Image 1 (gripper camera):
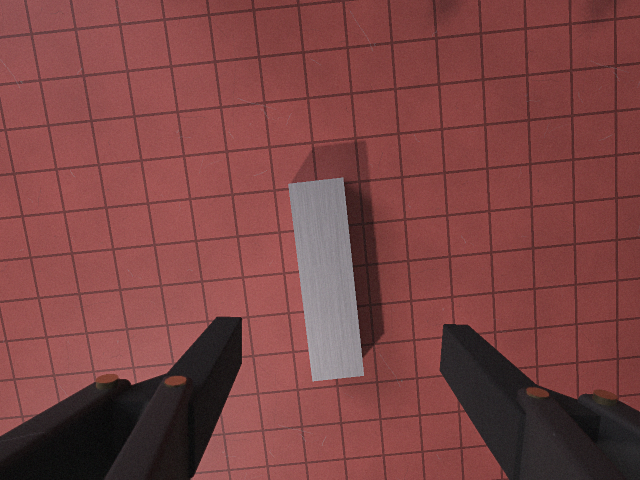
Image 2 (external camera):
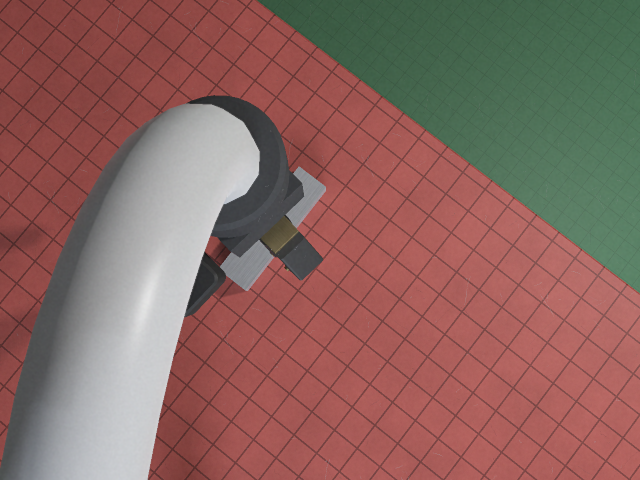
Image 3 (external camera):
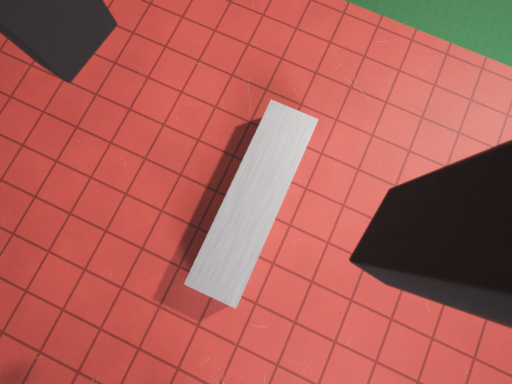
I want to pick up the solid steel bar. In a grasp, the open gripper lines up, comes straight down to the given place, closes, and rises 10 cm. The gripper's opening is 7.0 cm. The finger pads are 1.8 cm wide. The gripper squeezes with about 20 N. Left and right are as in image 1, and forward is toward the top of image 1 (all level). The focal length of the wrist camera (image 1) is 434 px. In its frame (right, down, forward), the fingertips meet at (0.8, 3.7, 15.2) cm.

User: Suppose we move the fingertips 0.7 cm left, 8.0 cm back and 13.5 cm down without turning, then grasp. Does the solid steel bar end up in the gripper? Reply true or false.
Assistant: false
